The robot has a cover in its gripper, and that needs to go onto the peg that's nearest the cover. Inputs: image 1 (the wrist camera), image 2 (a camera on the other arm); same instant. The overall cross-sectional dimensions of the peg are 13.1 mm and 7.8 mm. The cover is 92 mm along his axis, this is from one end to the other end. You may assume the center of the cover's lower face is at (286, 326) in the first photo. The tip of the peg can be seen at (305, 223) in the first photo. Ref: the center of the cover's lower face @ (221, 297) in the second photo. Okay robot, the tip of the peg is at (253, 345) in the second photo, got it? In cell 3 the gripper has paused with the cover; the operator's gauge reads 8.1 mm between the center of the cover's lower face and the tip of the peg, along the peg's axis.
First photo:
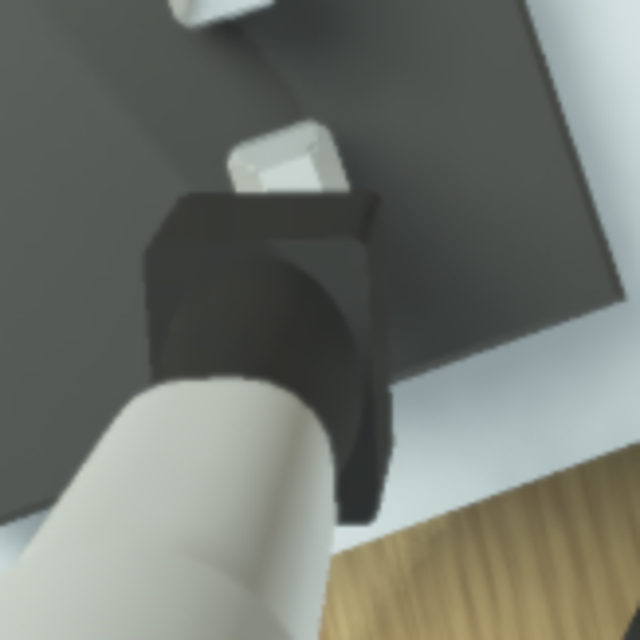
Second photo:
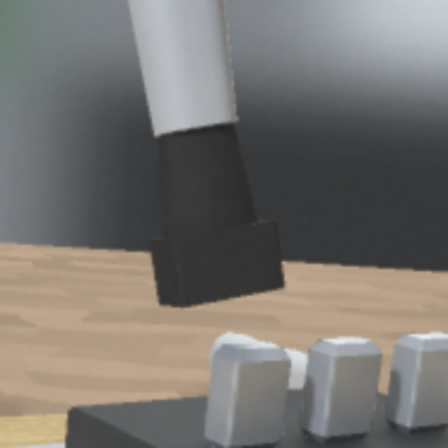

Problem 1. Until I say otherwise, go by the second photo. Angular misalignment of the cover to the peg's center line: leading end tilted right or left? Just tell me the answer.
Right
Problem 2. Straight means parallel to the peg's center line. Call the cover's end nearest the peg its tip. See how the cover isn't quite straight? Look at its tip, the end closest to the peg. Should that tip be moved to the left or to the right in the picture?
Left
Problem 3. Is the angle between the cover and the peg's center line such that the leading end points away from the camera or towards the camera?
Towards
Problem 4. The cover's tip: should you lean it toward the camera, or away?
away
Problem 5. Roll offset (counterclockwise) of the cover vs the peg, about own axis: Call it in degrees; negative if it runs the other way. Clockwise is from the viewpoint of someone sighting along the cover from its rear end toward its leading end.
-17
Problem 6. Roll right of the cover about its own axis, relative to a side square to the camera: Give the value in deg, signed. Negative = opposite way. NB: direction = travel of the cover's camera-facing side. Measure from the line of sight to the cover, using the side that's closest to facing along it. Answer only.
+20
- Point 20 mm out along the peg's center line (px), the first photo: (313, 243)
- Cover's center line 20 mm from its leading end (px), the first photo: (244, 433)
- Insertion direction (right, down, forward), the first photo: [-0.14, -0.02, 0.99]
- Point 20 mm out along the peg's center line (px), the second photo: (266, 232)
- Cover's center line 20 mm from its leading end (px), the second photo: (203, 182)
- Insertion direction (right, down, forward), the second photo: [-0.08, 0.96, 0.26]
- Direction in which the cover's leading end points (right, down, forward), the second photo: [0.17, 0.97, 0.16]
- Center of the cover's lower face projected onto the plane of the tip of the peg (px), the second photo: (216, 342)
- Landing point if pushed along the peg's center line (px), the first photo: (284, 314)
